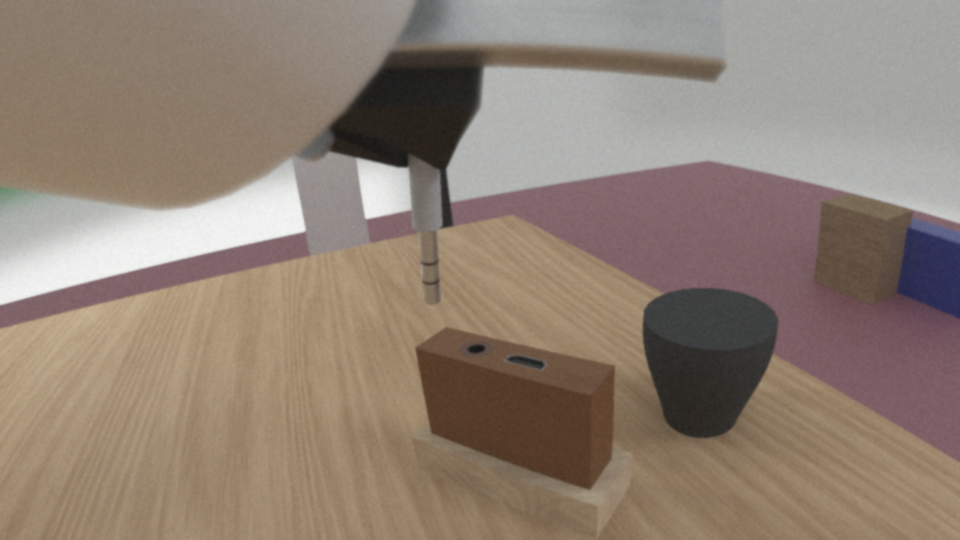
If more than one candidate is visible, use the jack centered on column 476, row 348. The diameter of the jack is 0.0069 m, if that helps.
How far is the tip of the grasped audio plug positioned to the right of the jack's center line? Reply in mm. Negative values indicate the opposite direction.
-13.6
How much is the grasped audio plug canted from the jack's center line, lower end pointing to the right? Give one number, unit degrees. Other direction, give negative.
-4
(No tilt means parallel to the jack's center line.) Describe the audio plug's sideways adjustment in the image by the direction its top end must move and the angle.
Left, 4°
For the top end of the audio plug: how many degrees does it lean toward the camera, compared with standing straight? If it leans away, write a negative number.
+10°
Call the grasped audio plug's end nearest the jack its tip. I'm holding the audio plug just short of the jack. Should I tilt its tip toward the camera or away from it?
Toward the camera.
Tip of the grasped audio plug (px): (432, 301)
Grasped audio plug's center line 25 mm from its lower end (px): (428, 238)
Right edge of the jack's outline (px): (485, 347)
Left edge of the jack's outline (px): (467, 350)
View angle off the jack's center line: 61°
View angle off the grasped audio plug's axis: 57°
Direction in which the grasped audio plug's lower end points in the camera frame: [0.01, 0.87, 0.49]
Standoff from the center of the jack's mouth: 21.0 mm
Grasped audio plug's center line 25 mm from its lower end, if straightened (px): (422, 234)
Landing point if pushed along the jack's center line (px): (440, 352)
